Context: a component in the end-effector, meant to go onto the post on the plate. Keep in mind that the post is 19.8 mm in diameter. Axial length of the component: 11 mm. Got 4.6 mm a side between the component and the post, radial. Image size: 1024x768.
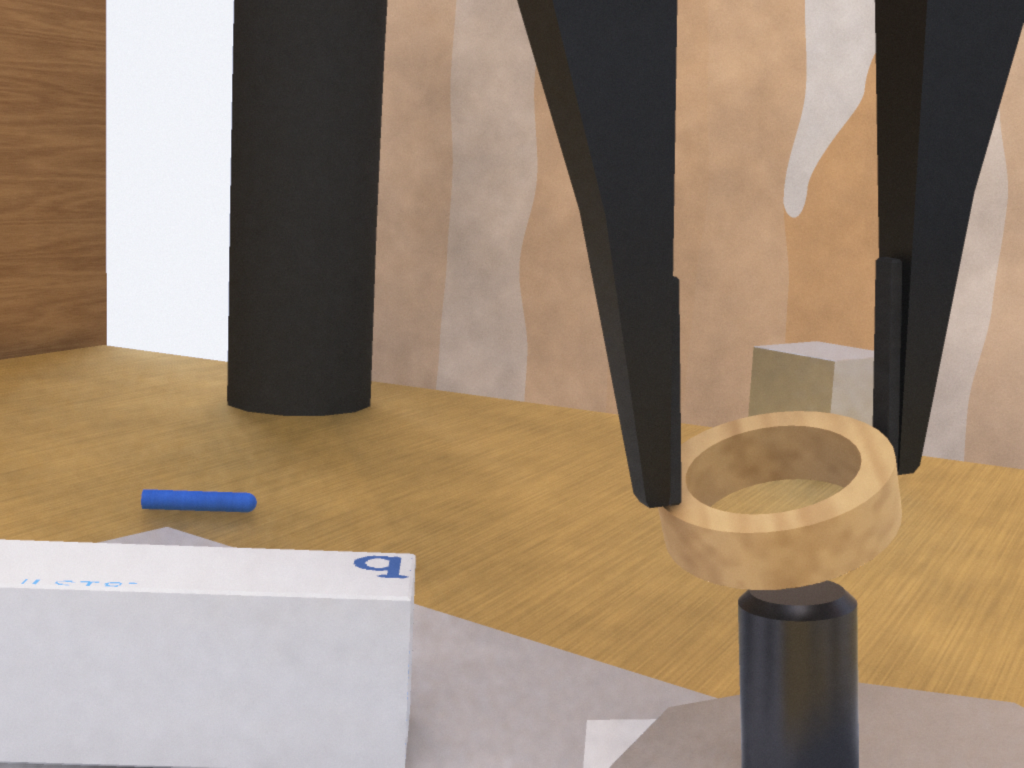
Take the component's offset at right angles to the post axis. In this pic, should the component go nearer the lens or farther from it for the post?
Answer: Nearer

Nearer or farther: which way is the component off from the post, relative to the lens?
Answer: Farther

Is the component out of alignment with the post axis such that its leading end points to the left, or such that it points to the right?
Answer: right

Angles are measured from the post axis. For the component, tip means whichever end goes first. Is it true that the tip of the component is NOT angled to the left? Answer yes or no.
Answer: yes

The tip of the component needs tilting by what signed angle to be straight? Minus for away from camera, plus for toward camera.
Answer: +16.8°

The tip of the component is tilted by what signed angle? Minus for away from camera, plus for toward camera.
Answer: -16.8°

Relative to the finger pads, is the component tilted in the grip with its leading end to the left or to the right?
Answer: right
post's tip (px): x=796, y=590
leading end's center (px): x=781, y=523
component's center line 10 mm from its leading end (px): x=772, y=472
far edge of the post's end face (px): x=796, y=576
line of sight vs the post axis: 72.2°
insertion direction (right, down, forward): [0.05, 0.99, 0.16]
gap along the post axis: 10.9 mm
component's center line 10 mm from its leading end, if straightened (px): x=780, y=465
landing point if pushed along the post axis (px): x=782, y=584
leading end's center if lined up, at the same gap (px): x=795, y=527
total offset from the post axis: 3.9 mm
